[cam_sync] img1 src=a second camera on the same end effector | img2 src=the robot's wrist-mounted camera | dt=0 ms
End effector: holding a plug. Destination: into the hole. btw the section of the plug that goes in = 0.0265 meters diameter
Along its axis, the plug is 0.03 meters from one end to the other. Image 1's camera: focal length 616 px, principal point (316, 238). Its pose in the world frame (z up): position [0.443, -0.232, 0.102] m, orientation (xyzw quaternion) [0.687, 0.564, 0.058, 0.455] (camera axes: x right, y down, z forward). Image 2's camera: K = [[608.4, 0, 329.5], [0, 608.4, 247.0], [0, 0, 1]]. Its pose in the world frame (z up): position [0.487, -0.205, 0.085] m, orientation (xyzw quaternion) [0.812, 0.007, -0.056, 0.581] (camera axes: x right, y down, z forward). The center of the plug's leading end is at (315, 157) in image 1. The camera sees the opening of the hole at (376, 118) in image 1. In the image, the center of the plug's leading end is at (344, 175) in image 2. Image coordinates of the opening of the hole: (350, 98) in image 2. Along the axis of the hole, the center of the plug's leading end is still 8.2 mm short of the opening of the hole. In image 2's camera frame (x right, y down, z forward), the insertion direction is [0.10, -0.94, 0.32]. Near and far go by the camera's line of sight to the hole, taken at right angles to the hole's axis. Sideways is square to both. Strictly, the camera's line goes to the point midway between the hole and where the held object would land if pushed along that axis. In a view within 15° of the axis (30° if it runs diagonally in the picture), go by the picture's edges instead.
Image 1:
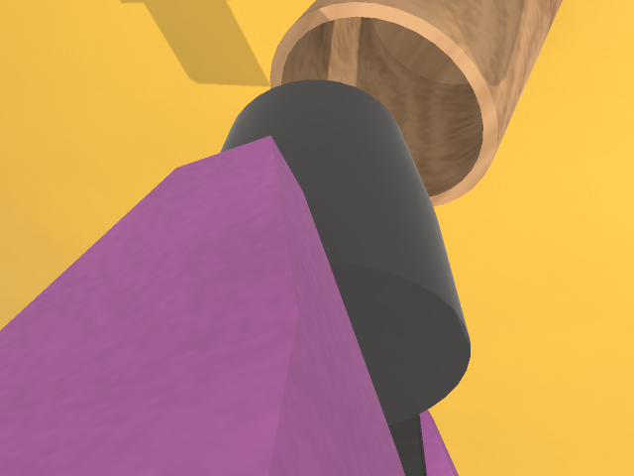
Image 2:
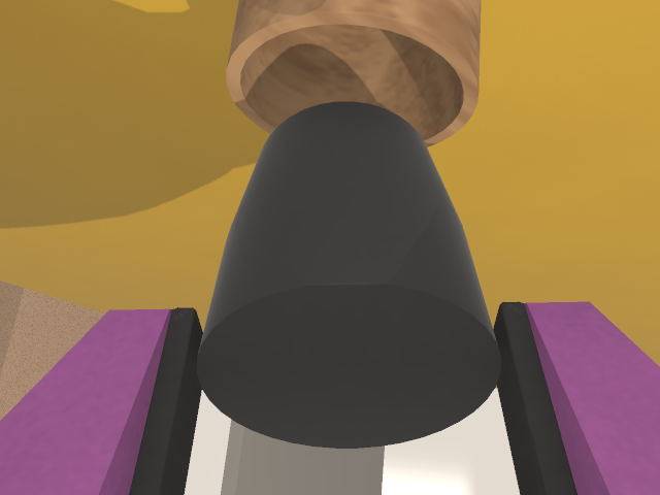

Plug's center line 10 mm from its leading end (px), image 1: (314, 212)
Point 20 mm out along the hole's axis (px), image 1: (306, 224)
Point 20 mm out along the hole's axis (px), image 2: (335, 250)
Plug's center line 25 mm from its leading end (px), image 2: (347, 337)
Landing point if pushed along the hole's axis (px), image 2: (349, 119)
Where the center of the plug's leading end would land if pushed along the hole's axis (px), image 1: (342, 119)
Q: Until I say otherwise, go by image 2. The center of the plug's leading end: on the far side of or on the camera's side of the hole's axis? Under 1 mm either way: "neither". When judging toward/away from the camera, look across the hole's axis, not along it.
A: Far side
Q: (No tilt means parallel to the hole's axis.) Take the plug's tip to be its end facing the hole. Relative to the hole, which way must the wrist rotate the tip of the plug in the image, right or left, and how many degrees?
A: Right, 4 degrees
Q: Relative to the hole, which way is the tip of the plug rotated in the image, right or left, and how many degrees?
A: Left, 4 degrees
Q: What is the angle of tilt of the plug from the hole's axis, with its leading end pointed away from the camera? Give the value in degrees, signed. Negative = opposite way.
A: 25
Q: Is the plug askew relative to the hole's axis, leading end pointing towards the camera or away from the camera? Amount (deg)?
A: Away, 25°
